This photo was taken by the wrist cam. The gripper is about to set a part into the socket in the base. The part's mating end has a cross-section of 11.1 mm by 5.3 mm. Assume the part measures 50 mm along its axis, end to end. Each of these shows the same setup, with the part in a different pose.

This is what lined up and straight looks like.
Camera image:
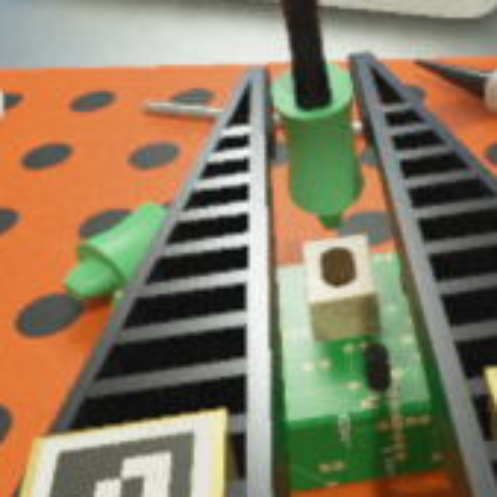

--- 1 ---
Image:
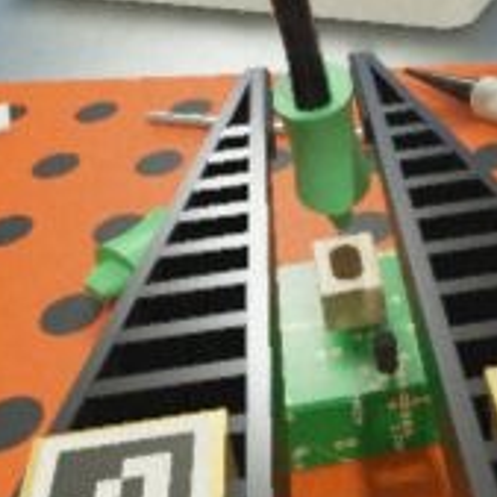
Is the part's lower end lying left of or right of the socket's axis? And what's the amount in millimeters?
0.4 mm right

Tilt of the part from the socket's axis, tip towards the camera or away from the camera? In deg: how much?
0°

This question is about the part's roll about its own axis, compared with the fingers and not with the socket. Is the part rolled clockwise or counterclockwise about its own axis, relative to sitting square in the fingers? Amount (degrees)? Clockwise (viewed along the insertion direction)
0°

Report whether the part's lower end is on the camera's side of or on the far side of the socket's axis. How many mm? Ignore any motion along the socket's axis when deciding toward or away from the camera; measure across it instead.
13.6 mm to the camera's side

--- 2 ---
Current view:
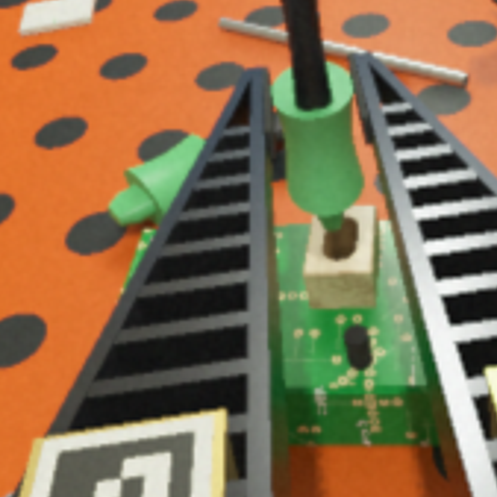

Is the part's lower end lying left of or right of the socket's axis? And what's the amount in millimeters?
1.2 mm left

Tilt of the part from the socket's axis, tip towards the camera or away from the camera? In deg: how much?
7° towards

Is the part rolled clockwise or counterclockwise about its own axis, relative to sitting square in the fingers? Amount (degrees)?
0°

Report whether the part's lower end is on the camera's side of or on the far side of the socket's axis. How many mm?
4.1 mm to the camera's side

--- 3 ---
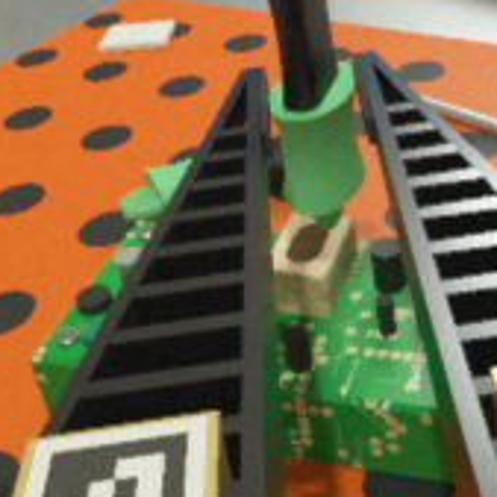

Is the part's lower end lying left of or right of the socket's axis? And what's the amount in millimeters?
5.0 mm right

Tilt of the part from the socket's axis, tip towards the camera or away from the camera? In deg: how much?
1° away

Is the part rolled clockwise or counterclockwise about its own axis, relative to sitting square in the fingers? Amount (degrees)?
22° clockwise

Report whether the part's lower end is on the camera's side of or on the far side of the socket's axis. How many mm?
1.7 mm to the camera's side

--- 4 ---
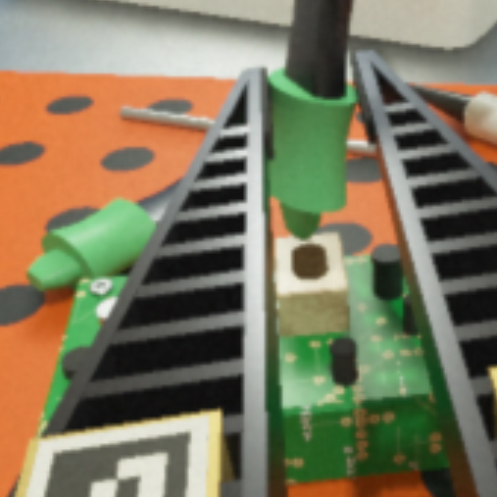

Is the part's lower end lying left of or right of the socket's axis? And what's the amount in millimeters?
1.7 mm left

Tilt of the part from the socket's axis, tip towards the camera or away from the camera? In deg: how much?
7° towards

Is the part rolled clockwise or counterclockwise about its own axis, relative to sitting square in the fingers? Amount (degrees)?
22° counterclockwise

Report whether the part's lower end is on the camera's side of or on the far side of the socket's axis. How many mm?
3.9 mm to the camera's side

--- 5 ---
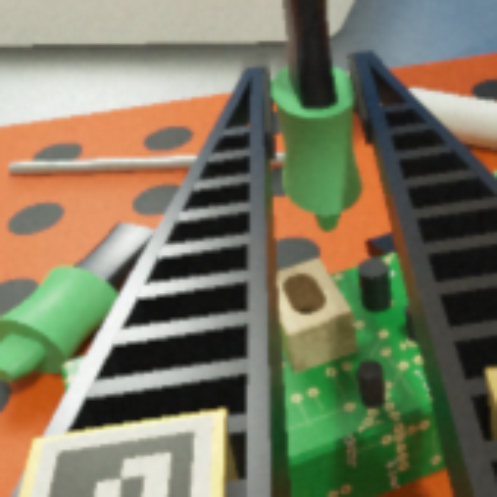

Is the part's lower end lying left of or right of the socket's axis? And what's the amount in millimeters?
6.2 mm right

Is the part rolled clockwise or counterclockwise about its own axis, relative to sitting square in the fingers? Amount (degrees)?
8° counterclockwise

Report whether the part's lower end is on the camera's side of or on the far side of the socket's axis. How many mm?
1.5 mm to the far side

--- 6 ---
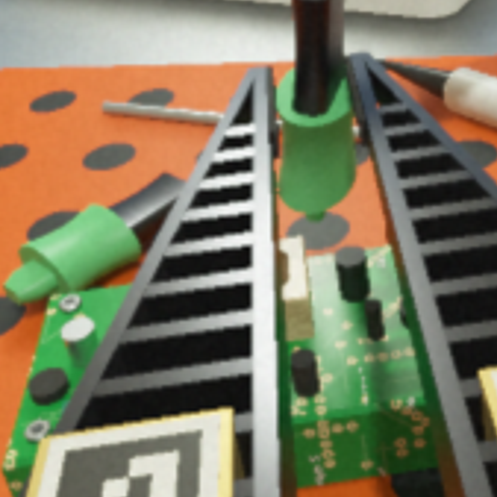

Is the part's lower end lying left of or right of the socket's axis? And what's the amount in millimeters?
10.4 mm right

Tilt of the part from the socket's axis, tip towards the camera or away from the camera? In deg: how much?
8° away

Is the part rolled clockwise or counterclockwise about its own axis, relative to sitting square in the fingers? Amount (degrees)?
20° clockwise

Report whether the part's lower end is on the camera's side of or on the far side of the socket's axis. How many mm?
5.6 mm to the far side

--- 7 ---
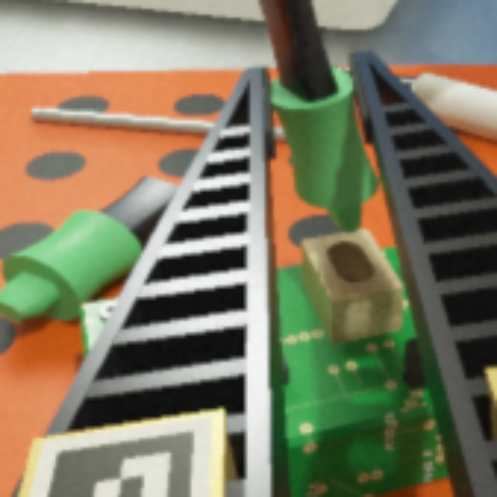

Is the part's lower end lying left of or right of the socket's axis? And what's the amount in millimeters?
0.6 mm left

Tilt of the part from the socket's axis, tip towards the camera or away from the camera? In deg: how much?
4° towards

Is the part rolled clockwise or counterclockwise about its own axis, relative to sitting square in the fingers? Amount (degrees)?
20° counterclockwise

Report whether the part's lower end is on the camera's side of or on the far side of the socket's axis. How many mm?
6.8 mm to the far side
